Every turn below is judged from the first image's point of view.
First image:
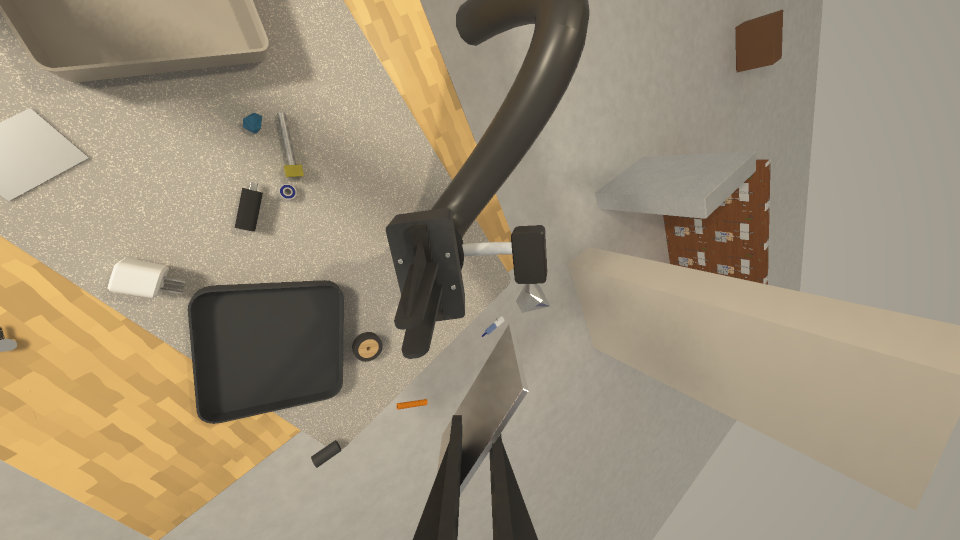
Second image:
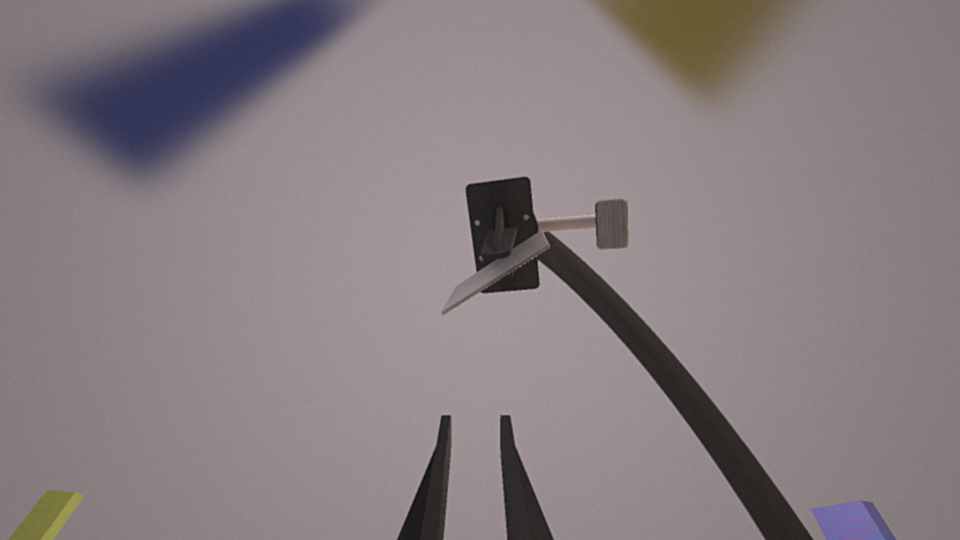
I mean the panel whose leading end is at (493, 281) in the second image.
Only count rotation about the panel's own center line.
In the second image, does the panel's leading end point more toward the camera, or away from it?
toward

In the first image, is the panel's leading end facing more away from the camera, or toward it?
away

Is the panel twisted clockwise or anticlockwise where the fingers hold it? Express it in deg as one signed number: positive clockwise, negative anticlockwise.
+27.7
